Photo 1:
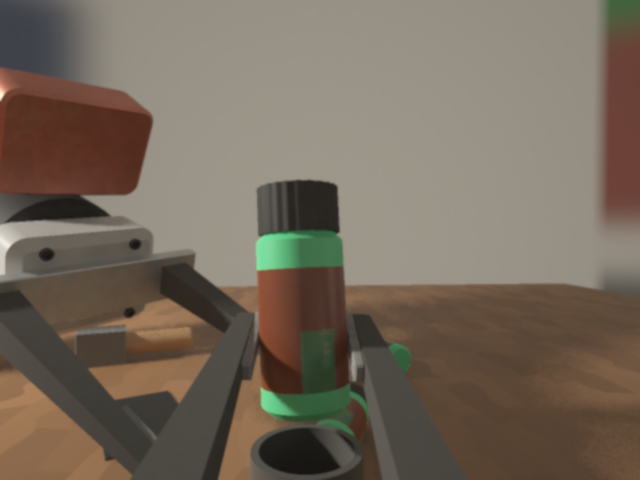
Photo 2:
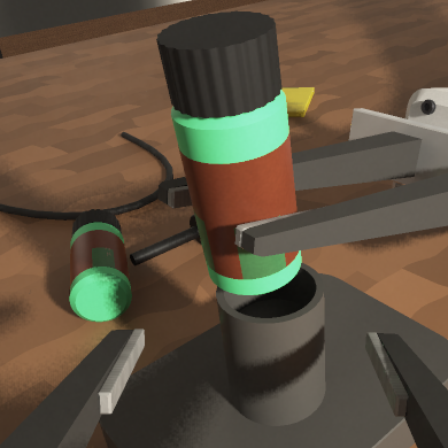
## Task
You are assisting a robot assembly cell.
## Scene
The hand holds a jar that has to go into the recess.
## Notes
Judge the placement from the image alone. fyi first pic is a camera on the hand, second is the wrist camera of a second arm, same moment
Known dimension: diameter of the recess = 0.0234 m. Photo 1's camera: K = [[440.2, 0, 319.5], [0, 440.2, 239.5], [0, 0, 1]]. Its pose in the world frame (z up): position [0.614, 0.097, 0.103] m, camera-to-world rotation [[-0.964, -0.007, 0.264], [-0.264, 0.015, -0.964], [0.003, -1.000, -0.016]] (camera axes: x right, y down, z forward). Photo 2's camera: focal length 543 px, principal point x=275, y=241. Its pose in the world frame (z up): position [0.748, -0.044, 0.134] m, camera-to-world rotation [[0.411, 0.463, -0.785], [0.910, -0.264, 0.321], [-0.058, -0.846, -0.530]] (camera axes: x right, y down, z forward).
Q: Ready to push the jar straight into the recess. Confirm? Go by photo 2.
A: No. Swing the jar's upper end 3 deg to the right and 6 deg further from the camera, pivoting on its lower end. Move the jar 3.1 mm to the right and 2.5 mm further from the camera. Then slide it straight in.
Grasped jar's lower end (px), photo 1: x=306, y=409
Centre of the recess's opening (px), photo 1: x=307, y=448
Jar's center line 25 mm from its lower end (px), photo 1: x=302, y=309
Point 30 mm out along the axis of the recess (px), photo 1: x=307, y=325
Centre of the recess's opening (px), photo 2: x=269, y=287
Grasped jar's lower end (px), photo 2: x=255, y=268
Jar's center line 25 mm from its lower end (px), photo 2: x=241, y=180
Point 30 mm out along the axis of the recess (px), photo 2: x=261, y=180
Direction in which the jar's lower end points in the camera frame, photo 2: [0.10, 0.78, 0.61]
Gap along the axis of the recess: 7.9 mm
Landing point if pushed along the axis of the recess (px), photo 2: x=258, y=295
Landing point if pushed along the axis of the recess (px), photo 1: x=306, y=441

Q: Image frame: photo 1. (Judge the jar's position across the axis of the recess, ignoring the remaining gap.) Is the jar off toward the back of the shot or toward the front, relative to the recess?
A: Toward the back

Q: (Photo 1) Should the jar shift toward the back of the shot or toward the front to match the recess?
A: Toward the front
